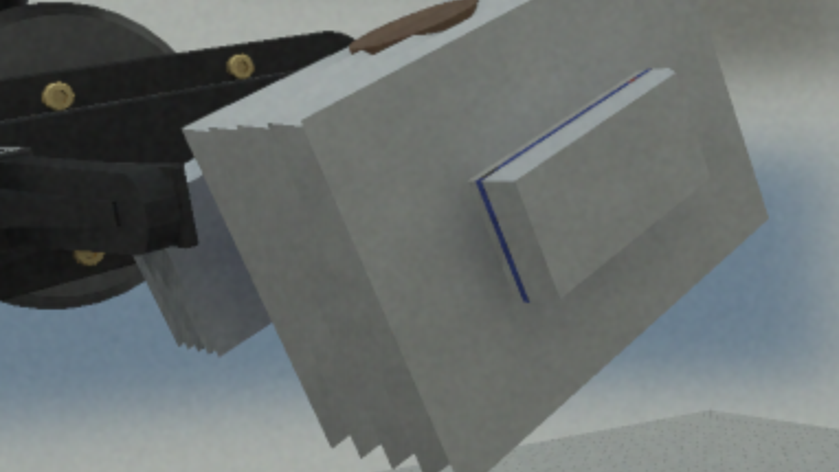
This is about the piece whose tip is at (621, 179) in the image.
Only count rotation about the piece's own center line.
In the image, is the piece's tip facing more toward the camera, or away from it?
Toward
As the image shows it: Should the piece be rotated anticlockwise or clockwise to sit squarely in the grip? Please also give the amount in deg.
15 degrees clockwise
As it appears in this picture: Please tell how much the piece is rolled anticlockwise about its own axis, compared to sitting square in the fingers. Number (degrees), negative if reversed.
15
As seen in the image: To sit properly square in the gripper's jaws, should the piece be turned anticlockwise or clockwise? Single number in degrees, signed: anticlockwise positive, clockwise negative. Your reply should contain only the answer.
-15
